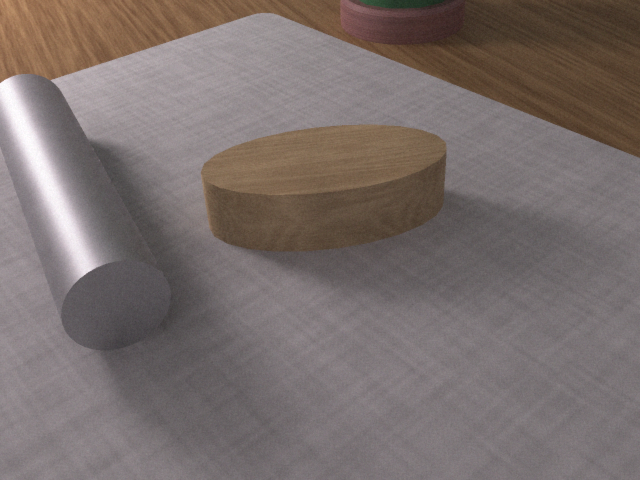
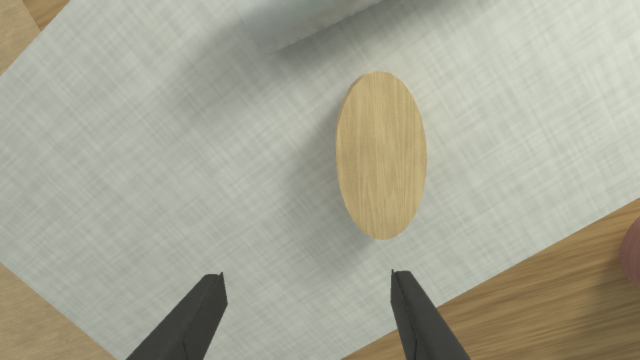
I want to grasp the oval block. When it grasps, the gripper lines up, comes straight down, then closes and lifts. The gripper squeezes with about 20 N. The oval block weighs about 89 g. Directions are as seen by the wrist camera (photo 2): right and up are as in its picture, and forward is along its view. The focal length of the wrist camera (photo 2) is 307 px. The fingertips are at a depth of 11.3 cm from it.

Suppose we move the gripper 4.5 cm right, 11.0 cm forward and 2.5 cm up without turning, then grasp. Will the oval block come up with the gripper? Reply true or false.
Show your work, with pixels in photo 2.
Open fingertips: [333, 200] and [418, 198]
Their height above the table: 1.2 cm
Way in: clear.
The fingers overlap it by 1.8 cm from their tips.
Width at the pads: 5.0 cm
Once gripped, the pads press on it about 10° from head-on.
Weight: about 89 g
Center of mass: [377, 157], 3.2 cm horizontally from the middle of where it's gripped
The pads can hold that.
Answer: true

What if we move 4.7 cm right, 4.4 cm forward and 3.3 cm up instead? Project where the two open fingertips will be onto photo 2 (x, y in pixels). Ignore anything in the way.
[343, 193] and [464, 190]

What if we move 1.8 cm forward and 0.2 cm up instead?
[238, 268] and [380, 265]

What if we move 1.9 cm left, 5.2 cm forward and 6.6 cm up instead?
[219, 132] and [332, 128]

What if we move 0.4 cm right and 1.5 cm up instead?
[237, 248] and [402, 245]

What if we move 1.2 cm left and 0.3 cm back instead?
[188, 290] and [357, 288]

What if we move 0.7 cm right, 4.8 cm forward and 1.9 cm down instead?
[267, 291] and [383, 289]
